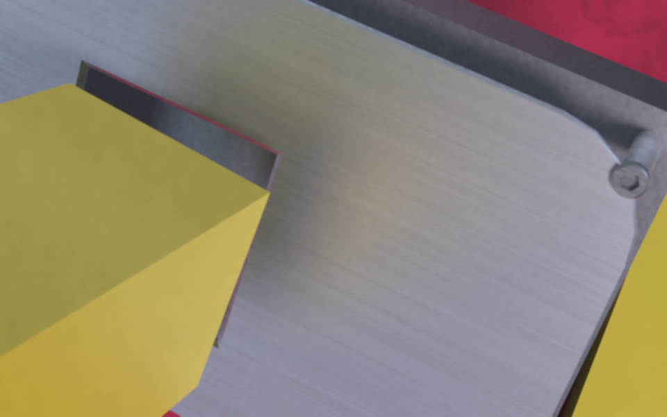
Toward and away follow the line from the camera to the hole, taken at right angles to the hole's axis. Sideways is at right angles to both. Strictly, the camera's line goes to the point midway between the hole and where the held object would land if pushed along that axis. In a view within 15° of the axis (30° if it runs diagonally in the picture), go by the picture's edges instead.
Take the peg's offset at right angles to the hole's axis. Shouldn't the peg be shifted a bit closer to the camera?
No
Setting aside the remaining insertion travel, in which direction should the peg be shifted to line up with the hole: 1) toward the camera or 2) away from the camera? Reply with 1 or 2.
2
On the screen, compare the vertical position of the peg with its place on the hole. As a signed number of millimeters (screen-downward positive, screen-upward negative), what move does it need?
-3.3 mm
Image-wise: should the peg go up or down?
Up
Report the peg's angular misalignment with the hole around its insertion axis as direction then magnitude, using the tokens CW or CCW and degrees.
CW 3
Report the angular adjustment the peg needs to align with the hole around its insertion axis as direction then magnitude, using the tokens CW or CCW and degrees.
CCW 3
